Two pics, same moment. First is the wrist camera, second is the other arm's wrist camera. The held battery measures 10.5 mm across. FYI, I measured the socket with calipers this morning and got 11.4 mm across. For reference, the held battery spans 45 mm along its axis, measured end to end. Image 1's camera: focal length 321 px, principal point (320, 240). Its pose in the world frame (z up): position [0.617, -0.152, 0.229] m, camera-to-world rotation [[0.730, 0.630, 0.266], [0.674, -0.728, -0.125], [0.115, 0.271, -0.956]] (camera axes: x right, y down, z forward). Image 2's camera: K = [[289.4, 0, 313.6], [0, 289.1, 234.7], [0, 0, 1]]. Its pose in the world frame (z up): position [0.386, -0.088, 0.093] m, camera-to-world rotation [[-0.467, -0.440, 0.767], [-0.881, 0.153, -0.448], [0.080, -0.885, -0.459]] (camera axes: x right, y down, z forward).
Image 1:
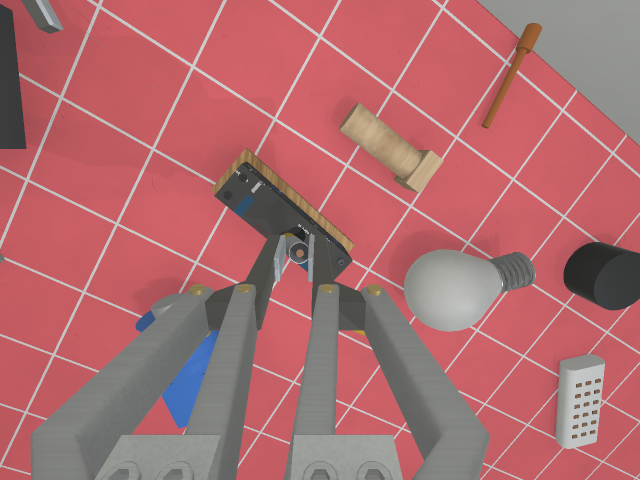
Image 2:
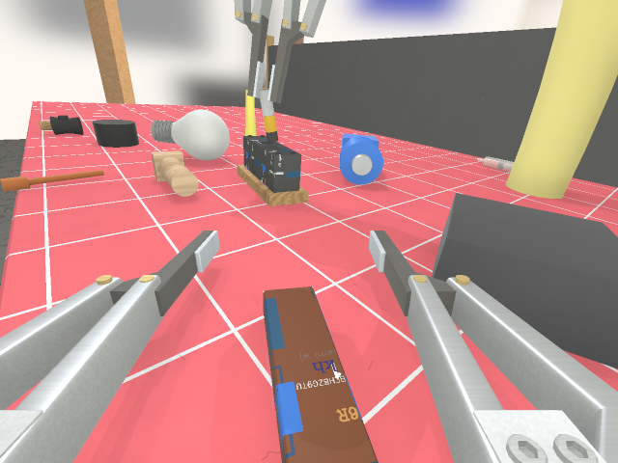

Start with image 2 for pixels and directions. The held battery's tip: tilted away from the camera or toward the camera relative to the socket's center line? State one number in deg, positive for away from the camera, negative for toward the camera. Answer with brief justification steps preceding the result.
If it were straight, the held battery would be seen about 80° from end-on
It's seen about 77° from end-on
Its back end leans 80 - 77 = 3° toward the camera, so its tip points away from the camera
Final answer: 3

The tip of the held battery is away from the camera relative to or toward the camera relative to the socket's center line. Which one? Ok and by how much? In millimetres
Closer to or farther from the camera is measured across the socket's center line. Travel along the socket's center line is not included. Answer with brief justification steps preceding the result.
Image 2: tip at (272, 141), socket at (266, 142)
Image 1: tip at (285, 239), socket at (296, 235)
Let g be the gap along the axis, d the offset away from image 2's camera, and s the offset to the right in image 2
s ≈ 6.5 mm
In image 2 it looks 2.1 mm out along the axis: 0.98 g + 0.18 d = 2.1
In image 1 it looks 1.3 mm out along the axis: 0.26 g + 0.91 d + 0.31 s = 1.3
Solving: g = 2.4 mm, d = -1.5 mm
Final answer: toward, 1.5 mm
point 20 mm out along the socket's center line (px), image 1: (297, 245)
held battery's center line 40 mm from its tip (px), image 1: (298, 251)
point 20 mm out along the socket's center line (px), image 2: (266, 120)
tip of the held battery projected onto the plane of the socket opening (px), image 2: (272, 143)
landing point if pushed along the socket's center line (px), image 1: (285, 238)

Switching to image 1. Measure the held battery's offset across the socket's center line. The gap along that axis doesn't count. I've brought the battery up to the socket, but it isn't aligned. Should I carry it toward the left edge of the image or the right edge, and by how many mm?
The right edge, 6.6 mm
